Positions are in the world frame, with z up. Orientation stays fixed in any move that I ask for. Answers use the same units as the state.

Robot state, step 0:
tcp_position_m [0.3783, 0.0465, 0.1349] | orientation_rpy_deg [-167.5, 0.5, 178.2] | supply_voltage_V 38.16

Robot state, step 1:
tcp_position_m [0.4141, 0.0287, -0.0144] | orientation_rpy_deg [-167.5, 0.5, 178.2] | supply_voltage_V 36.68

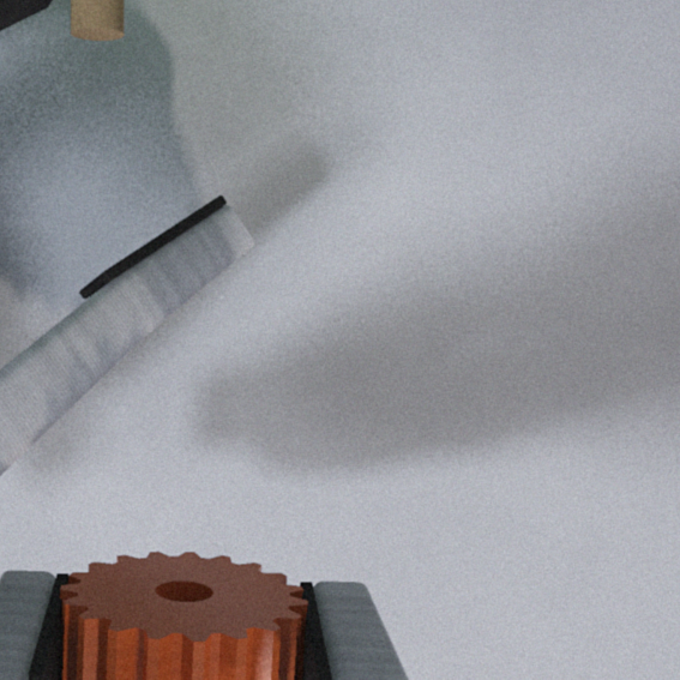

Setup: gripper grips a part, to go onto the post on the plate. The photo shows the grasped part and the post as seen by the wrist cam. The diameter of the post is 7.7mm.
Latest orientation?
[-167.5, 0.5, 178.2]
